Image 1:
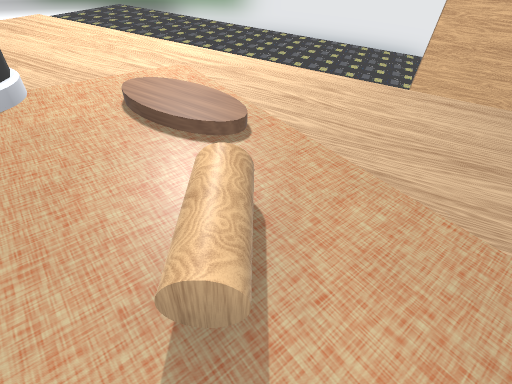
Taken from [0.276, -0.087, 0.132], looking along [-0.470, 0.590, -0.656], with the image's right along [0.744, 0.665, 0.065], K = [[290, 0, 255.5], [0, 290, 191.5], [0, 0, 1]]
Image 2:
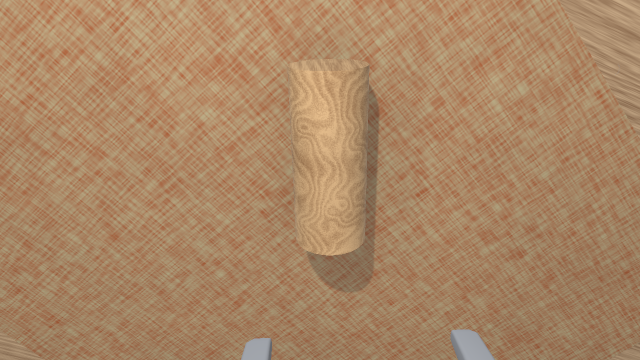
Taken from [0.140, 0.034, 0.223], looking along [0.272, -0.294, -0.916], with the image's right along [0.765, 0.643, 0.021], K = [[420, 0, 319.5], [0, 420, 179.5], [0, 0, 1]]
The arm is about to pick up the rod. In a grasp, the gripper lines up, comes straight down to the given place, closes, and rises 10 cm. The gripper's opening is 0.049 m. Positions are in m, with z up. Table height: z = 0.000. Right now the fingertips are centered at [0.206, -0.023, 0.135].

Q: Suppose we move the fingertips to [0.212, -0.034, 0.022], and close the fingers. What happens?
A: It's held firmly, and lifts cleanly.

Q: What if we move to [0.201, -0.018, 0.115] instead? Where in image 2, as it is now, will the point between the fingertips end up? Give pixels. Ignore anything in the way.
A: [354, 273]

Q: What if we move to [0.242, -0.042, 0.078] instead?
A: [379, 306]

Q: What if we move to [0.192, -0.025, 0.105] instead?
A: [318, 254]

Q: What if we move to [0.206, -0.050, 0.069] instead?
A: [303, 262]
